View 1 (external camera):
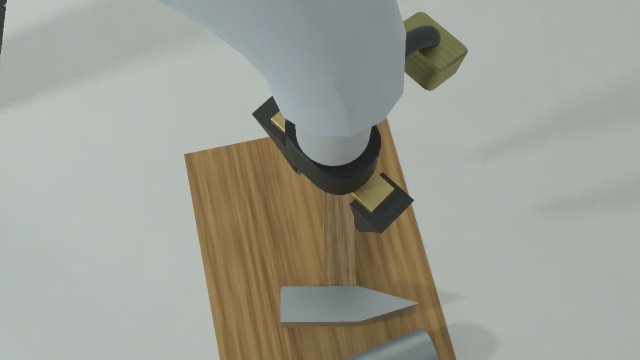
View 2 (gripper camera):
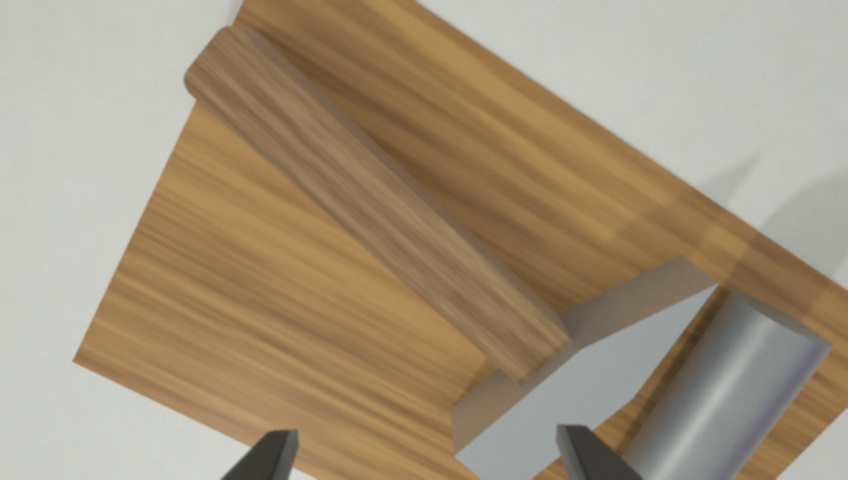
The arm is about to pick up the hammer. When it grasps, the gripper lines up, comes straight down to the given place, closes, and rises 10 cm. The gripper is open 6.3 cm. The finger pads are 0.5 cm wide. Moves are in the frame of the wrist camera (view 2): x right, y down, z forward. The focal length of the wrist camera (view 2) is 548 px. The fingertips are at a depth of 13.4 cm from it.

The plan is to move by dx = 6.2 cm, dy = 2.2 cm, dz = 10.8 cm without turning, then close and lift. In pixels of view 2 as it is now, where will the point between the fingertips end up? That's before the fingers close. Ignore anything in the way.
(566, 397)

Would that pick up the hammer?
No

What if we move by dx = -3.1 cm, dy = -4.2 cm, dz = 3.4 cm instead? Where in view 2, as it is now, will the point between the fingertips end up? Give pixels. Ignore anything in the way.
(327, 257)

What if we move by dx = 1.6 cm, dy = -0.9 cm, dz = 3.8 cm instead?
(478, 363)

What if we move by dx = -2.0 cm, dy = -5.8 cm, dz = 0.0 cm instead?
(345, 196)

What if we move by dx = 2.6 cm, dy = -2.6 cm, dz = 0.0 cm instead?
(532, 329)

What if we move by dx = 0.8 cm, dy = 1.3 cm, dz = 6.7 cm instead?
(448, 404)

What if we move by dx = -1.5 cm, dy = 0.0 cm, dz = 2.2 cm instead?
(374, 406)

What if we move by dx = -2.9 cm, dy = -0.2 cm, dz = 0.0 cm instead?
(309, 425)

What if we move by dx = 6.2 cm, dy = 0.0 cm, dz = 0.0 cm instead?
(681, 434)
